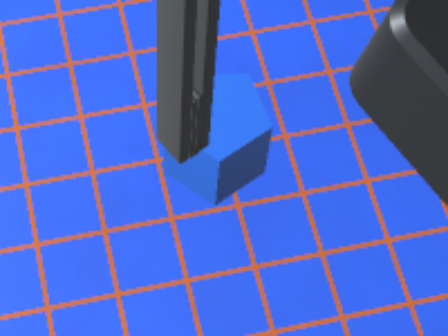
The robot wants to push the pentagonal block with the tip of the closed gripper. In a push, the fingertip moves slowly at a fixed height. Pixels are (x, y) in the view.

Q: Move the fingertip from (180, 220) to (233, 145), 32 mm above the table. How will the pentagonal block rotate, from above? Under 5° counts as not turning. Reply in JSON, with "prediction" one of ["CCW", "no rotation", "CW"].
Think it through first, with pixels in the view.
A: In the view, it goes mostly up.
The center of mass is at (215, 135). Projected to the push's height, it's at (216, 125).
The push's line passes right of the center of mass.
Pushing up, right of the center of mass, turns it counterclockwise.
Answer: {"prediction": "CCW"}
